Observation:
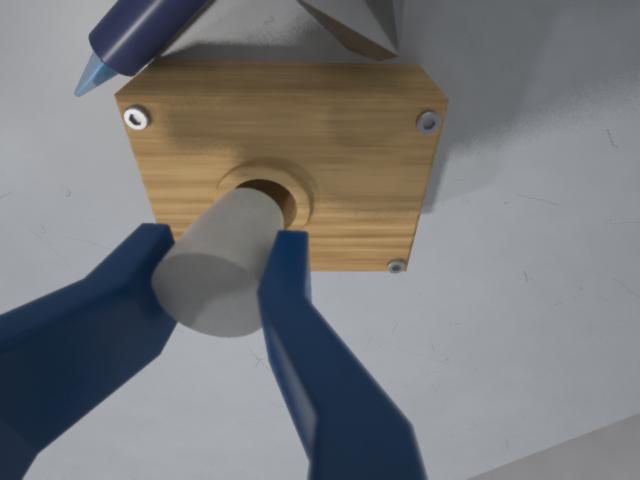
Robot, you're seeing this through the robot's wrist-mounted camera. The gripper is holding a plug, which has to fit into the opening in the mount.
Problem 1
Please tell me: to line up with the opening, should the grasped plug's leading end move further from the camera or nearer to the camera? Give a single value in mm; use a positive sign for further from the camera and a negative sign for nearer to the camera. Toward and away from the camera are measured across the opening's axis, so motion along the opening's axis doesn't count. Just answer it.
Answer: 13
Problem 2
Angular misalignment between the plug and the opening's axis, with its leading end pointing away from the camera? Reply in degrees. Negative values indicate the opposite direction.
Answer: 0
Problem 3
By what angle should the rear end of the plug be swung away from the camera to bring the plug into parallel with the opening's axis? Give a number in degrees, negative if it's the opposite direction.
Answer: 0
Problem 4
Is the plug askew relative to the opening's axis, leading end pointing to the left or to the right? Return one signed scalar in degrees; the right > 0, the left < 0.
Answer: 9
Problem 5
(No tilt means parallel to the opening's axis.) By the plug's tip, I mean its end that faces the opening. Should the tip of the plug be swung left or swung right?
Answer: It should be swung left.
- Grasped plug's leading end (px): (249, 217)
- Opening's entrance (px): (262, 208)
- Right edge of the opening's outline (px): (296, 215)
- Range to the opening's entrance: 12.4 cm
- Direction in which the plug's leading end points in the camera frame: [0.12, -0.61, 0.79]
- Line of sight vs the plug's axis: 38°
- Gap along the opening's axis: 23 mm
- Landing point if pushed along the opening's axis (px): (258, 172)
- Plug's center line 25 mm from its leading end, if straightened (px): (235, 290)
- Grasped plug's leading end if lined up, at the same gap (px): (254, 257)
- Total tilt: 9°
